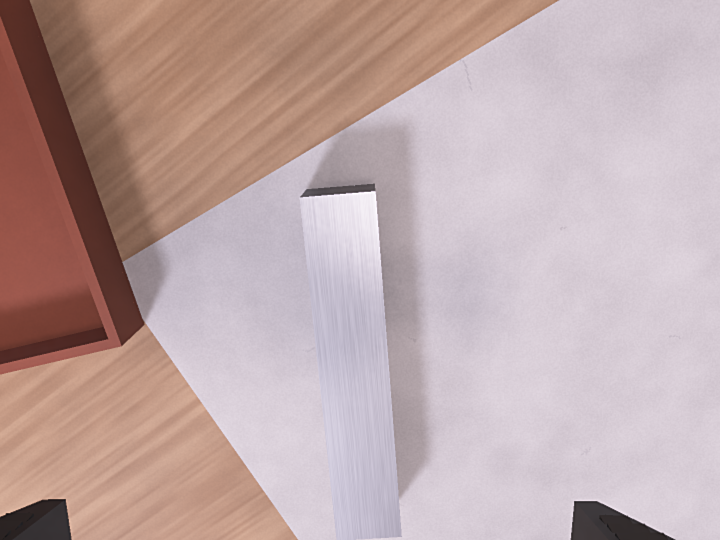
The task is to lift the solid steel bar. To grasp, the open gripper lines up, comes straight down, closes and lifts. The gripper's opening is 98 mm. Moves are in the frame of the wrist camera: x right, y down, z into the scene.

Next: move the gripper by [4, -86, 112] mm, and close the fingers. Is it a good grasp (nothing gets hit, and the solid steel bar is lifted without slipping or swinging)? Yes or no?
No
